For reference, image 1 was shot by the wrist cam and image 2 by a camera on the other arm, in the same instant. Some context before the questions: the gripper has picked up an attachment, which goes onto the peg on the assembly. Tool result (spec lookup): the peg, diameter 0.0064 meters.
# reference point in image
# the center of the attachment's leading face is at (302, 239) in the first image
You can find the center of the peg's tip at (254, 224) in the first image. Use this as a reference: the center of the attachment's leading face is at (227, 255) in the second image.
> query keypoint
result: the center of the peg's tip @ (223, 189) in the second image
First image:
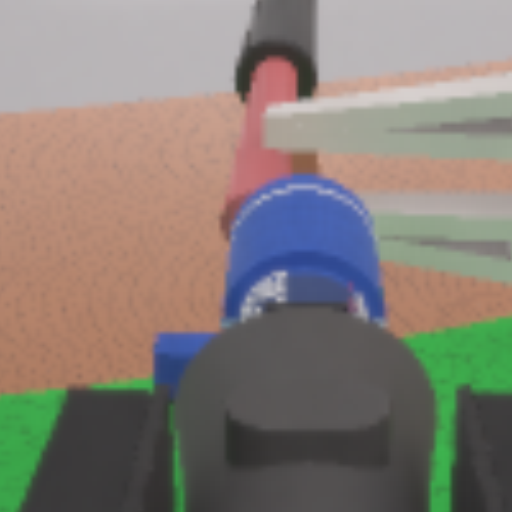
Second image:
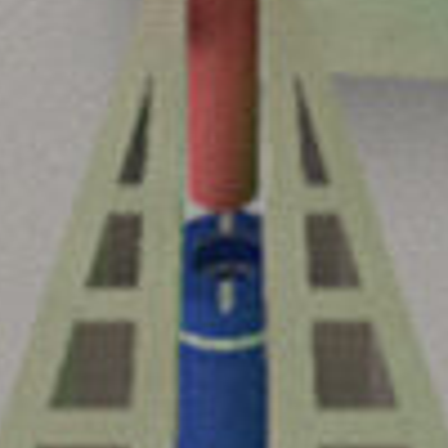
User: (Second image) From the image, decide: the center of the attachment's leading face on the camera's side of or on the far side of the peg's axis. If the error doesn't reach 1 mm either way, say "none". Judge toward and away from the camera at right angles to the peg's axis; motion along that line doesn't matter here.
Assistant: Camera's side
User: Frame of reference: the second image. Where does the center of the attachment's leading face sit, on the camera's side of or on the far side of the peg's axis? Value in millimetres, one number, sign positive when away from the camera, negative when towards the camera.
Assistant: -4.6
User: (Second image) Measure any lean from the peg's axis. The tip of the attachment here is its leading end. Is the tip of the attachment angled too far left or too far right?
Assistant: Too far left
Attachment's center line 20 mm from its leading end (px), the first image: (304, 344)
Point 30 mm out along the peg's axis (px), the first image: (234, 362)
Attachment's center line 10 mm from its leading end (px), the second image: (235, 357)
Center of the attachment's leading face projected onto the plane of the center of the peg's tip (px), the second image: (227, 223)
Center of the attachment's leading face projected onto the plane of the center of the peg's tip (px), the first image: (303, 227)
